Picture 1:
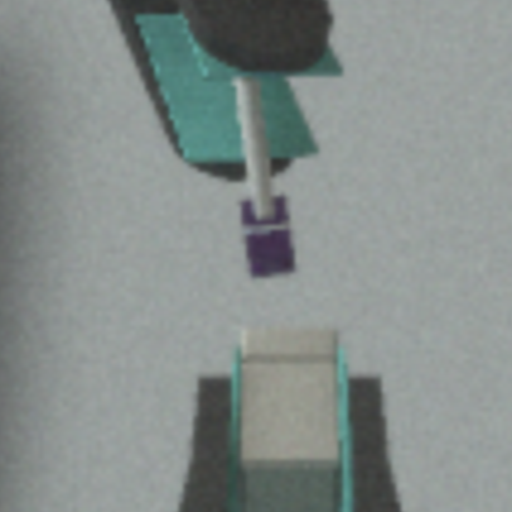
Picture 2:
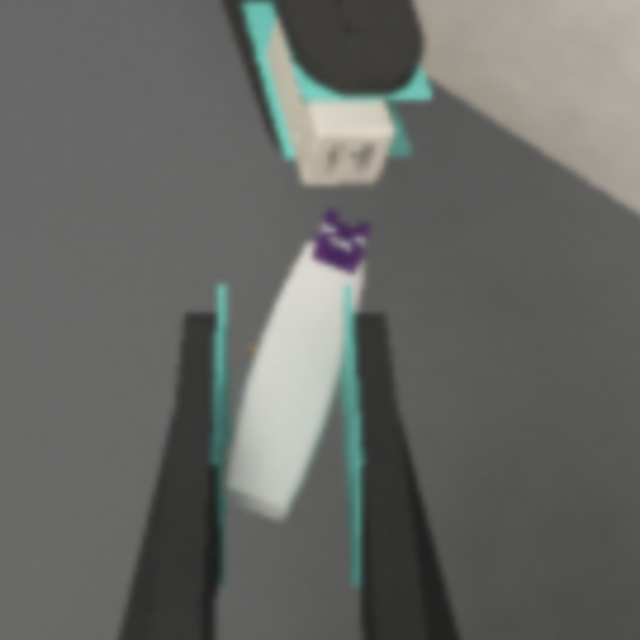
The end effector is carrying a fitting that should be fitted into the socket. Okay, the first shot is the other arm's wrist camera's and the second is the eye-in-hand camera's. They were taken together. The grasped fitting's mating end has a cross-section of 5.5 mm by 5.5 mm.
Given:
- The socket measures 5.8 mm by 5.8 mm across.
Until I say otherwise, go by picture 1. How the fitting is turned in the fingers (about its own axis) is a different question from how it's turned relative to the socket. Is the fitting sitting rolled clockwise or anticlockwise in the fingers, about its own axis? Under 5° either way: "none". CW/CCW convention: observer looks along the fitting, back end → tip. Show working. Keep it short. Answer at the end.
Across its tip, its midline runs from (248, 268) to (295, 262)
Square in the fingers, that would run from (249, 265) to (294, 266)
So it's rolled about 17° clockwise
=> clockwise
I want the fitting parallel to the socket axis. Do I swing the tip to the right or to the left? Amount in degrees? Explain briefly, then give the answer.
Tip at (272, 265)
20 mm back along its center line: (253, 126)
If it were straight, that would be at (273, 180)
The difference has a component of 20.3 px to the left
At about 7.98 px/mm, that's 20.3 / 7.98 = 2.5 mm
Its back end leans asin(2.5 / 20) = 7° that way, so its tip points to the right
=> left, 7°
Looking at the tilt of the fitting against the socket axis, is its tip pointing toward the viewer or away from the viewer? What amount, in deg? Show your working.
Tip at (272, 265)
20 mm back along its center line: (253, 126)
If it were straight, that would be at (273, 180)
The difference has a component of 63.3 px toward the viewer
At about 6.85 px/mm, that's 63.3 / 6.85 = 9.2 mm
Its back end leans asin(9.2 / 20) = 27° that way, so its tip points away from the viewer
=> away, 27°
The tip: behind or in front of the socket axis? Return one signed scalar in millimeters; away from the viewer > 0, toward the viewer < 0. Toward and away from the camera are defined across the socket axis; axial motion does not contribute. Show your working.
Picture 1: tip at (272, 265), socket at (289, 361)
Picture 2: tip at (343, 231), socket at (349, 159)
Let g be the gap along the axis, d the offset away from picture 1's camera, and s the offset to the right in picture 1
s ≈ -2.1 mm
In picture 1 it looks 11.4 mm out along the axis: 0.6 g - 0.8 d - 0.01 s = 11.4
In picture 2 it looks 8.1 mm out along the axis: 0.8 g + 0.24 d + 0.56 s = 8.1
Solving: g = 12.9 mm, d = -4.5 mm
=> -4.5
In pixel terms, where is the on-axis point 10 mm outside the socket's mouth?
(289, 311)
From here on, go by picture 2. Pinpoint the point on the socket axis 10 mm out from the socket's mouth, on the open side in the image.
(368, 220)
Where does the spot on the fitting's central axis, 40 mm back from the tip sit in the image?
(261, 475)
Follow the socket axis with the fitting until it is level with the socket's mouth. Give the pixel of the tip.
(318, 150)
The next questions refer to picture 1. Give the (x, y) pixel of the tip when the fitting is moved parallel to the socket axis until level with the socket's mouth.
(271, 329)
